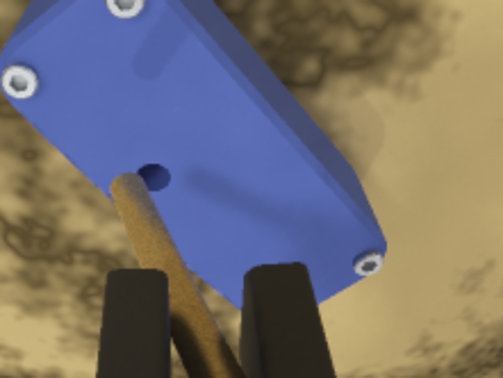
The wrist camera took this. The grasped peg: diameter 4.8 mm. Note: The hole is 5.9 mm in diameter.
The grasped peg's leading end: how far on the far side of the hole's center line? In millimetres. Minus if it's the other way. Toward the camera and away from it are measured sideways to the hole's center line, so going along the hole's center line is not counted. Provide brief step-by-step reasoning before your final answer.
Tip at (127, 187), hole at (153, 177)
Gap along the axis ≈ 16.8 mm
Pushed straight in, it lands at (132, 124)
Its miss has a component of 52.2 px towards the camera
Scale that way ≈ 4.99 px/mm
Offset = 52.2 / 4.99 = 10.5 mm
=> -10.5
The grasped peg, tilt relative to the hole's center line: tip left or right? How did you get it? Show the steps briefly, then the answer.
Tip at (127, 187)
30 mm back along its center line: (199, 342)
If it were straight, that would be at (113, 361)
The difference has a component of 85.3 px right
At about 10.19 px/mm, that's 85.3 / 10.19 = 8.4 mm
Its tail end leans asin(8.4 / 30) = 16° that way, so its tip points left
=> left
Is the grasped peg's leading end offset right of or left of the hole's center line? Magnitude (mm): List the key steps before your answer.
Tip at (127, 187), hole at (153, 177)
Gap along the axis ≈ 16.8 mm
Pushed straight in, it lands at (132, 124)
Its miss has a component of 23.2 px left
Scale that way ≈ 6.11 px/mm
Offset = 23.2 / 6.11 = 3.8 mm
=> left, 3.8 mm
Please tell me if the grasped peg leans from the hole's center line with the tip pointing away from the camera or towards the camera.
away
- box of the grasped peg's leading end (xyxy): [110, 172, 144, 201]
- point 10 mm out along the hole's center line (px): (152, 215)
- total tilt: 17°
